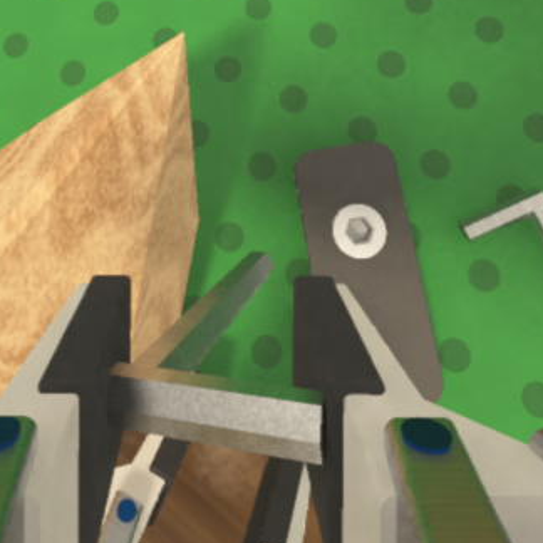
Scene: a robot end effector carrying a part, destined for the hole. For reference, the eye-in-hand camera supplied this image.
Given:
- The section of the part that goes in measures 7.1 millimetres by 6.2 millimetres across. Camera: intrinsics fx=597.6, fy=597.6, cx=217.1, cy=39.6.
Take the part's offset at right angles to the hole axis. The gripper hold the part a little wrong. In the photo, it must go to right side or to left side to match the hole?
Right side

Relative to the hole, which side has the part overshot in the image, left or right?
Left

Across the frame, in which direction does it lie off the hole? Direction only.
left

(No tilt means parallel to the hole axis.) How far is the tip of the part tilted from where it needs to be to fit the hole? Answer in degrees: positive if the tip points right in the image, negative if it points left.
+11°

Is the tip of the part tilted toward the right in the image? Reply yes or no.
yes

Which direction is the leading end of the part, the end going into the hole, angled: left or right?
right

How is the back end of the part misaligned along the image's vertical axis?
Tilted down

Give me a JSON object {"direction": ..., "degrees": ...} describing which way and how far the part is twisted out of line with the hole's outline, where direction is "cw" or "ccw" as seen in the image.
{"direction": "cw", "degrees": 10}

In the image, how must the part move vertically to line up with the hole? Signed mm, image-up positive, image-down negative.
+6.2 mm
